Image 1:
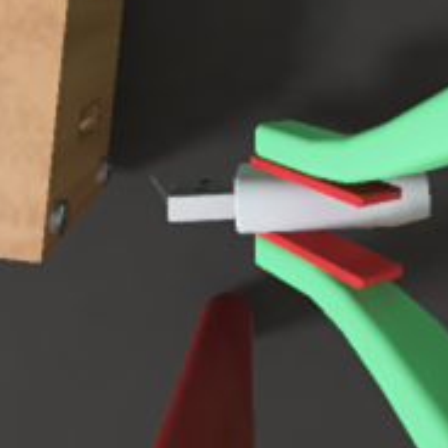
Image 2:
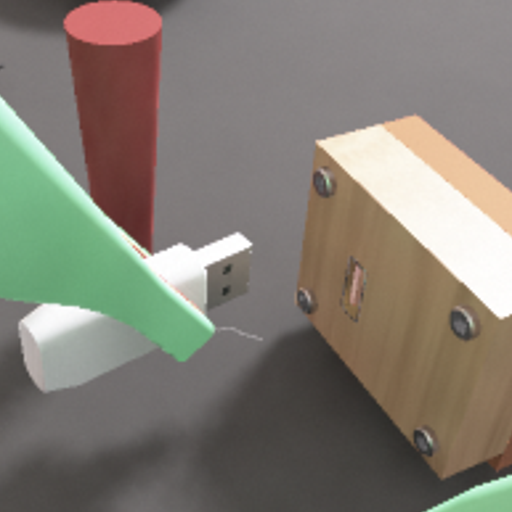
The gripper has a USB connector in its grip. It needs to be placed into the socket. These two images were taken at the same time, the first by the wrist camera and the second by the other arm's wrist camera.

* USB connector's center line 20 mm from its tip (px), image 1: [282, 194]
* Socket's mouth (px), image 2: [353, 290]
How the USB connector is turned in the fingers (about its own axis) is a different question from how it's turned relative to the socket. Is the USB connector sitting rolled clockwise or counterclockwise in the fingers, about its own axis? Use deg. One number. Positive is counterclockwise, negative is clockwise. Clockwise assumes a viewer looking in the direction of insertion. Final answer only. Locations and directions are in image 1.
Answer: 0.0
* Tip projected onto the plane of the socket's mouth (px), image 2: [322, 238]
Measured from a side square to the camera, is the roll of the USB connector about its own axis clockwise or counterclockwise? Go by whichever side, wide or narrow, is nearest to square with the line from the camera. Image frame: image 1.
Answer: Counterclockwise
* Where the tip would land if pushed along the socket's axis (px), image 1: [77, 189]
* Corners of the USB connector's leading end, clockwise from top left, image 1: [177, 178], [178, 202], [168, 222], [167, 197]
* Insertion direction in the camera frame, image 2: [0.90, -0.30, 0.32]
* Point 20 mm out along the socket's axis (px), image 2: [262, 320]
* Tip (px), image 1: [173, 199]
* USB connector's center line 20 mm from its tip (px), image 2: [156, 301]
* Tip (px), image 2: [243, 262]
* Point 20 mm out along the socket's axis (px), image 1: [194, 130]
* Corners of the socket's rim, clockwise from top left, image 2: [351, 257], [365, 273], [355, 321], [342, 305]
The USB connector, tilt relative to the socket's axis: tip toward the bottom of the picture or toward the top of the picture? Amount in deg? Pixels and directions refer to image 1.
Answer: 8.9° down
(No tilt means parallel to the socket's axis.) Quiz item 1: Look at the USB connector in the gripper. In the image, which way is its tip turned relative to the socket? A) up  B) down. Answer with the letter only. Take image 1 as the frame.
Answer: B
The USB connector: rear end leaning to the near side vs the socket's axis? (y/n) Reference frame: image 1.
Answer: Yes
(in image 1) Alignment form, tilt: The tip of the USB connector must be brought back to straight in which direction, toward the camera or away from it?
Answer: The tip must be brought back 2.8° toward the camera.
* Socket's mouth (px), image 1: [89, 119]
